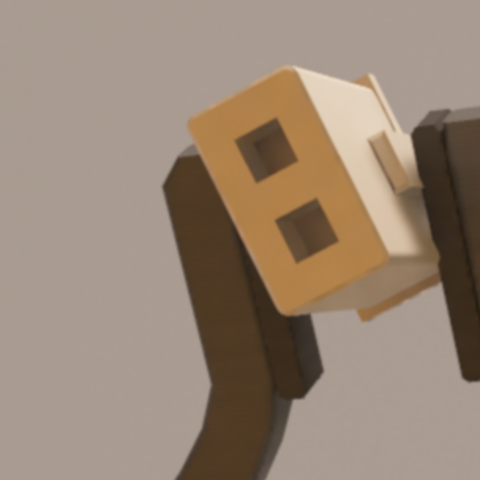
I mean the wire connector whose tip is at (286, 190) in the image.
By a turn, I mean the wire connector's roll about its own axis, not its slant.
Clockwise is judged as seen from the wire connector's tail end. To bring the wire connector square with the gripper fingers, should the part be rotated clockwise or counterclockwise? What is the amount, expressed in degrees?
counterclockwise, 21°
